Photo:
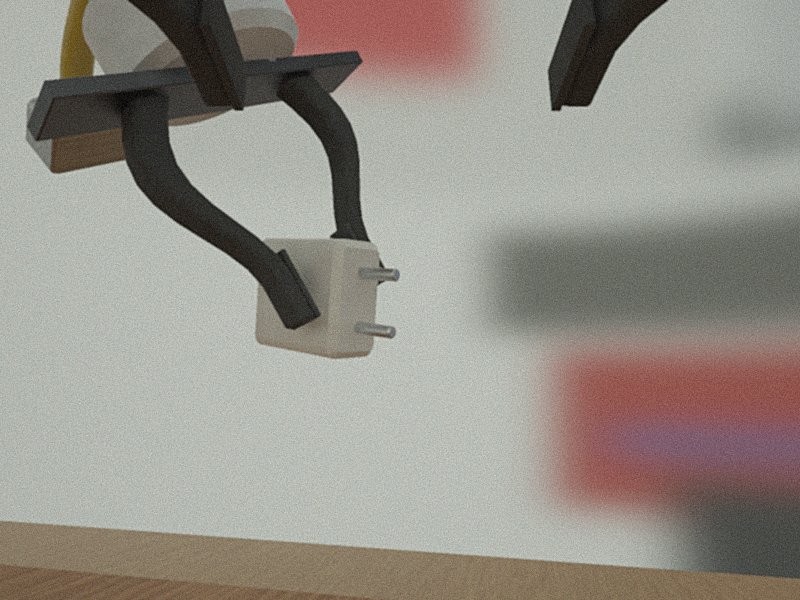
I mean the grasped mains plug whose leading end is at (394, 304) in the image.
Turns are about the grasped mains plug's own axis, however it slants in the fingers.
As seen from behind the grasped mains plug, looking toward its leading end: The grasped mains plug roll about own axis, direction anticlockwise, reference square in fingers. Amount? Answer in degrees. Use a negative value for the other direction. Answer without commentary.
22
